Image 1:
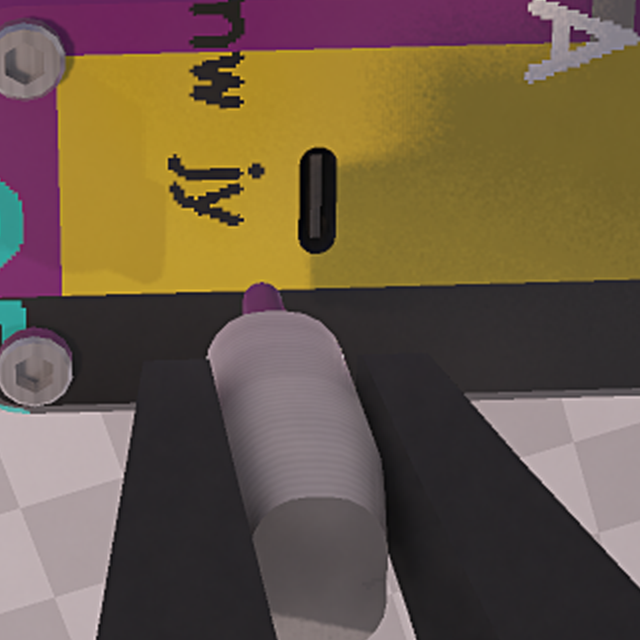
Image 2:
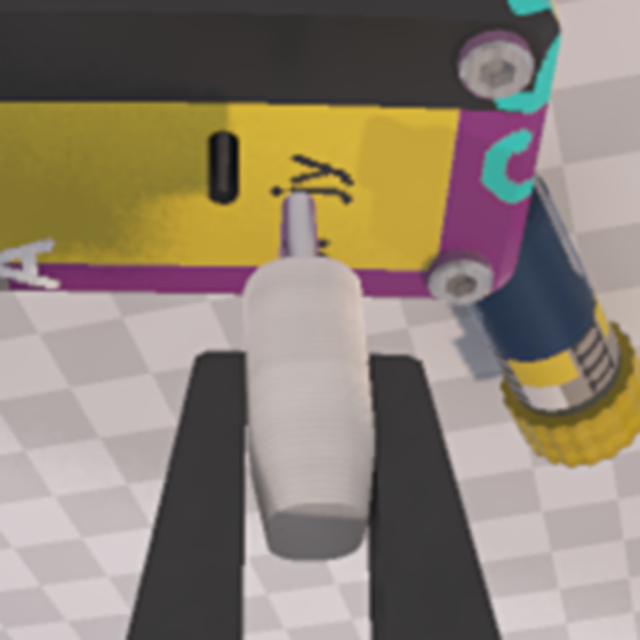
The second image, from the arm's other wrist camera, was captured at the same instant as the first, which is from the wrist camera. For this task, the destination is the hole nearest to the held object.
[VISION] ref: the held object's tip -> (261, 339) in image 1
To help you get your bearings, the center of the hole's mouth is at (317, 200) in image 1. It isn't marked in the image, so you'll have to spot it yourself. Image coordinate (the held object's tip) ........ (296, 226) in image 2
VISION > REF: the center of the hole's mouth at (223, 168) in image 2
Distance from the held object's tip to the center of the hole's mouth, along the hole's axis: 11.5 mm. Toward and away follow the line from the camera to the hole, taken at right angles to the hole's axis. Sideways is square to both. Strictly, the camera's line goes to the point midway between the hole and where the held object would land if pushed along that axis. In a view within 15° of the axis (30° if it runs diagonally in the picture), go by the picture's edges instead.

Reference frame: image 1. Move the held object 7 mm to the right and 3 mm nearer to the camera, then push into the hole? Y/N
No. Tilt the held object's back end 6° further from the camera, pivoting on its tip. Then make that move, and guide it straight in.
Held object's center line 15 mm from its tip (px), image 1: (289, 452)
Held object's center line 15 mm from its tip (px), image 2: (307, 387)
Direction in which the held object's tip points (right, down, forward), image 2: [-0.02, -0.82, 0.57]
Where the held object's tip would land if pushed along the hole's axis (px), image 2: (294, 127)
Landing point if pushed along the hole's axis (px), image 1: (239, 261)
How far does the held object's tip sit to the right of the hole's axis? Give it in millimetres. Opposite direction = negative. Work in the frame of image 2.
6
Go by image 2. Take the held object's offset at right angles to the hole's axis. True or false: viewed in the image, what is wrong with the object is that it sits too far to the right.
True
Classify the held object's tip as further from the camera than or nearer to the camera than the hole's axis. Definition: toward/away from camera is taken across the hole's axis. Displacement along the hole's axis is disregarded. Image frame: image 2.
Nearer
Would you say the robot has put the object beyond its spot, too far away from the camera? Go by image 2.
No
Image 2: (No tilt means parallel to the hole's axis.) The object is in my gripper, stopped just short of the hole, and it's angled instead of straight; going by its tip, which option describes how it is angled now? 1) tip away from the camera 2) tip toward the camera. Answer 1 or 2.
2
